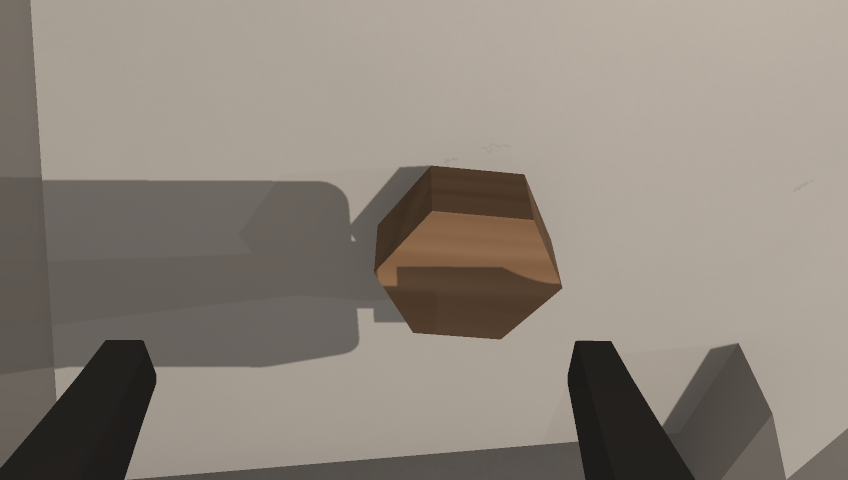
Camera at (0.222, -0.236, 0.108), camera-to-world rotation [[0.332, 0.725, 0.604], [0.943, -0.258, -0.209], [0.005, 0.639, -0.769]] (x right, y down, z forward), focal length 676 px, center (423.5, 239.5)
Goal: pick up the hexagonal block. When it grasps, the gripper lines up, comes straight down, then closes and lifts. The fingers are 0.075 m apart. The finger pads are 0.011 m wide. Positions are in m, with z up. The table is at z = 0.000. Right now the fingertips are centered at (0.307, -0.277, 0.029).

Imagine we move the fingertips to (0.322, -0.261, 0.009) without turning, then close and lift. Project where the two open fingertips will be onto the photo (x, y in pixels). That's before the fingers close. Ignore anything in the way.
(288, 314) and (647, 315)

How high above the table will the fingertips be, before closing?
0.009 m

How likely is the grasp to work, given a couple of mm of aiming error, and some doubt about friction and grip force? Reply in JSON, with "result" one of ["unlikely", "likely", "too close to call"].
{"result": "too close to call"}

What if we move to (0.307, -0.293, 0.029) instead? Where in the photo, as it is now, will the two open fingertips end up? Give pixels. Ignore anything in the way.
(76, 377) and (486, 377)

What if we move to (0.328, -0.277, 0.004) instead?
(237, 332) and (571, 333)
